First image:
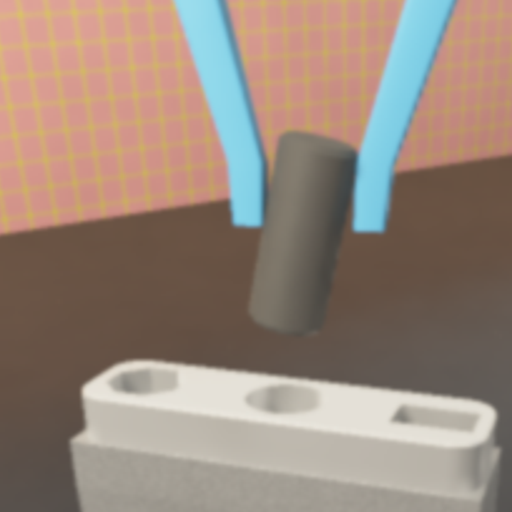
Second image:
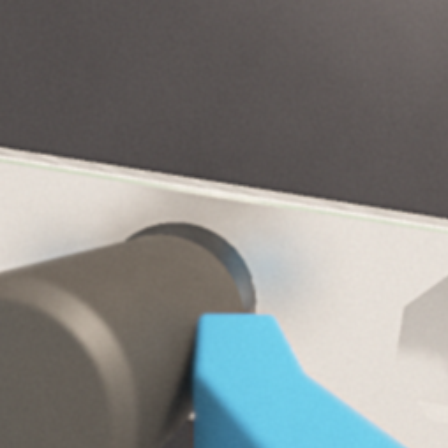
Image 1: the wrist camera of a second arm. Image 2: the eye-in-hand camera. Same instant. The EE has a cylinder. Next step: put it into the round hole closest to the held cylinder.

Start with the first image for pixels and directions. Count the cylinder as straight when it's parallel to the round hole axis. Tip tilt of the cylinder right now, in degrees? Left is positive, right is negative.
+11.4°

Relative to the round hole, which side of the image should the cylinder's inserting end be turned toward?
Right

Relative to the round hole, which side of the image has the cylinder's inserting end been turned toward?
Left

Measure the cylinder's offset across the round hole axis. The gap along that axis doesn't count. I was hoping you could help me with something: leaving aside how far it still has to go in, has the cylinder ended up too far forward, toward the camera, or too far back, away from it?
forward

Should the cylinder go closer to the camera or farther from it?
Farther

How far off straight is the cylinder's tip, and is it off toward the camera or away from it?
2.2°, away from the camera
